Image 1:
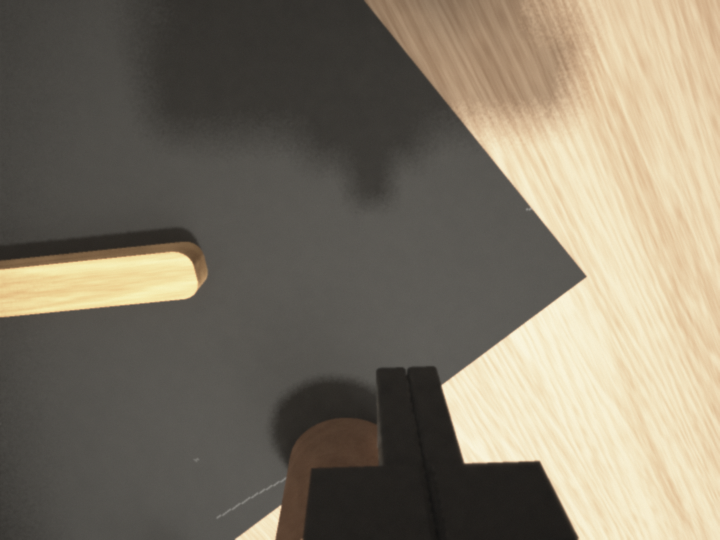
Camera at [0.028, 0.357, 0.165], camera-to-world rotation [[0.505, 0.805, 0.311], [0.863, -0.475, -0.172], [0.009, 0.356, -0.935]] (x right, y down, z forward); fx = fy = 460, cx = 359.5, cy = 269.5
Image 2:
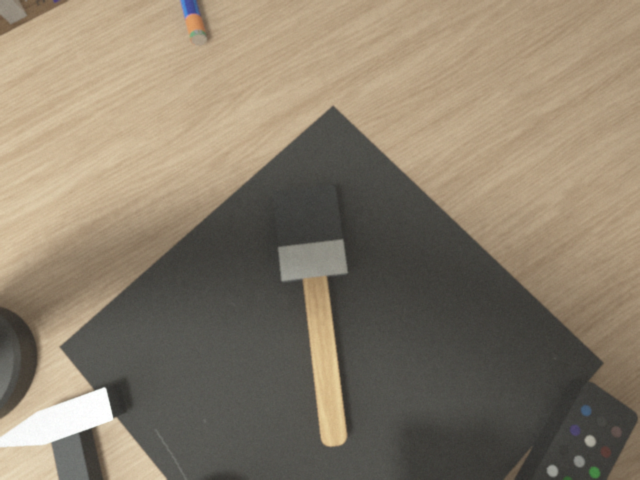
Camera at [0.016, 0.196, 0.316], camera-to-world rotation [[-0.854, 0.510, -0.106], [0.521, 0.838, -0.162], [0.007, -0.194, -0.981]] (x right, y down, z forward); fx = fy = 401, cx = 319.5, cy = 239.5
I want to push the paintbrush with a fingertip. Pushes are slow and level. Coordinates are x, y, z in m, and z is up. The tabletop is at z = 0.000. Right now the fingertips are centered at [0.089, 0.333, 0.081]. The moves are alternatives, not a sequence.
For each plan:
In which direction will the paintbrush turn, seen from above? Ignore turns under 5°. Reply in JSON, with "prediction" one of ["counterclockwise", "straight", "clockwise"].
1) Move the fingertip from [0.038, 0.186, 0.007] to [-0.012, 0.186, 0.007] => {"prediction": "counterclockwise"}
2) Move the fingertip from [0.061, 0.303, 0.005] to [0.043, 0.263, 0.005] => {"prediction": "straight"}
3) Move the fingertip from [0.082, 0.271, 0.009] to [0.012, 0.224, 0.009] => {"prediction": "counterclockwise"}
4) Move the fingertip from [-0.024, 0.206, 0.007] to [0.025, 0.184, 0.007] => {"prediction": "clockwise"}
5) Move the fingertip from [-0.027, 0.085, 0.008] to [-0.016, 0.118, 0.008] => {"prediction": "straight"}
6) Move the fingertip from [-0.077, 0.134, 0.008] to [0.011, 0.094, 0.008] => {"prediction": "counterclockwise"}
